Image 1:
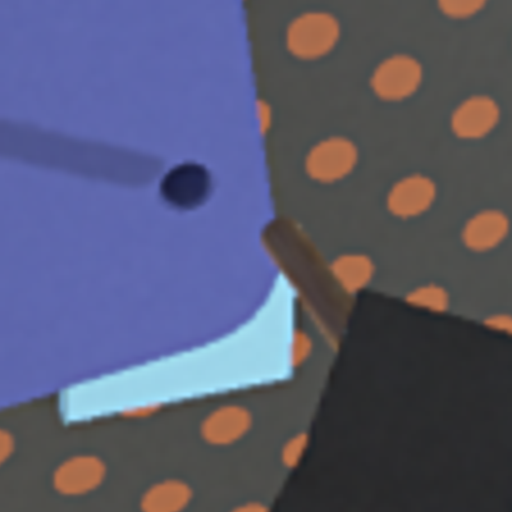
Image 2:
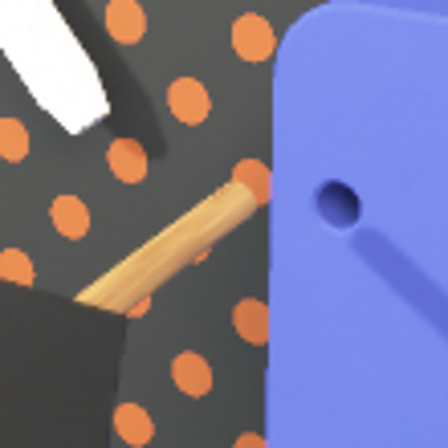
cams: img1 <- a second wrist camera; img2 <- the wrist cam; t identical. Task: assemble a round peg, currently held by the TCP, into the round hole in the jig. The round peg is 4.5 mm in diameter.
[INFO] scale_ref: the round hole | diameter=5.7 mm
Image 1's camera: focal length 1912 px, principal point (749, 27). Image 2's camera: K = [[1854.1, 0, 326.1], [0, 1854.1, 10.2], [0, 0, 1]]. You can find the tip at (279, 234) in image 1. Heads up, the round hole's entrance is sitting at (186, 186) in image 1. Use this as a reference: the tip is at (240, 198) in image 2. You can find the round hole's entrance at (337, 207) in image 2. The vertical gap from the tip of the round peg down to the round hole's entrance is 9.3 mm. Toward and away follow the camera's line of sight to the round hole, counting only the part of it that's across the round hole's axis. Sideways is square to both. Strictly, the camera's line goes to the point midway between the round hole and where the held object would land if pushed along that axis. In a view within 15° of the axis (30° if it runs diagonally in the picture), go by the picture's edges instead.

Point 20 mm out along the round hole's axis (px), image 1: (233, 296)
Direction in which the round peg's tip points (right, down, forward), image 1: [-0.51, -0.36, 0.78]
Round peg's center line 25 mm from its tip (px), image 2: (106, 301)
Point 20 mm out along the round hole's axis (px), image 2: (251, 263)
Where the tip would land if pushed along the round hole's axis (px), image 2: (280, 175)
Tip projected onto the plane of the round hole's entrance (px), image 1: (256, 185)
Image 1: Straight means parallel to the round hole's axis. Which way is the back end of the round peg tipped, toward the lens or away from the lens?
Toward the lens
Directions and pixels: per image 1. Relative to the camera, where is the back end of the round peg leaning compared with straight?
Toward the camera
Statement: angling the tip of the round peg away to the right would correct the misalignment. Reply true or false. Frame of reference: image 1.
true
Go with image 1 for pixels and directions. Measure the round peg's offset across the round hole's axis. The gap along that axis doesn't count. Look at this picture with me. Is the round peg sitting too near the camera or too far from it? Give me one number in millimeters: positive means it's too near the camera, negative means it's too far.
-4.0 mm
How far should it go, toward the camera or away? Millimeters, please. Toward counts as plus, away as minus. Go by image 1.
+4.0 mm
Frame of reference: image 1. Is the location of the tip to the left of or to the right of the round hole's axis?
Right
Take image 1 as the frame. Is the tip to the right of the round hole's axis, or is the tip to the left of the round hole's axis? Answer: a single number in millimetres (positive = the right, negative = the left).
6.9
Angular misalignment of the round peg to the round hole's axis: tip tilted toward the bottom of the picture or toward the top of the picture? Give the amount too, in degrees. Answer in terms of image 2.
Up, 4°
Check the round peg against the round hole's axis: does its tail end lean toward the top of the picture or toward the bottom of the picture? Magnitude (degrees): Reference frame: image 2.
Down, 4°
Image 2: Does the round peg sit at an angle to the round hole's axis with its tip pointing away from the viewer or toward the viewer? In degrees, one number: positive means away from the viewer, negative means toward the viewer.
-8
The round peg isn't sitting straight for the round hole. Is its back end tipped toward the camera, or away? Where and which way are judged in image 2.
Away
